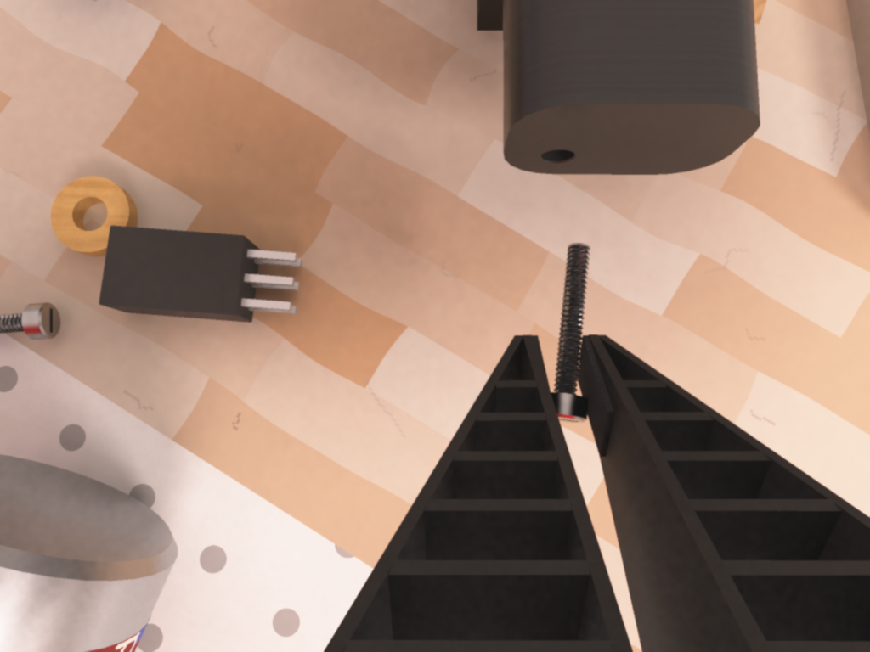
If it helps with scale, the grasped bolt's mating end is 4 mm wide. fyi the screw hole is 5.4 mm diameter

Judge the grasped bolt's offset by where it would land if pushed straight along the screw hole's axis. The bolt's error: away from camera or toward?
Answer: Away from the camera.

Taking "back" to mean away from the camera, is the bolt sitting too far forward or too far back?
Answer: too far back

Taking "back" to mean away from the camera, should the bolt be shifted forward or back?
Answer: forward

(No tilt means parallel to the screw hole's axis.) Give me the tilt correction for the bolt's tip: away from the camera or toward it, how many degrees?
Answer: Toward the camera, 7°

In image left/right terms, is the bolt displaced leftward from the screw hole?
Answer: No

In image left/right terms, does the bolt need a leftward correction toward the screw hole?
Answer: Yes

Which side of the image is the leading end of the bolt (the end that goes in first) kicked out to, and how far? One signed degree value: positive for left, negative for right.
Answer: -6°

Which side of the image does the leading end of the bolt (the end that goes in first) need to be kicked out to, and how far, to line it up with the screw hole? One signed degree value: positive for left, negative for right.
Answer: 6°
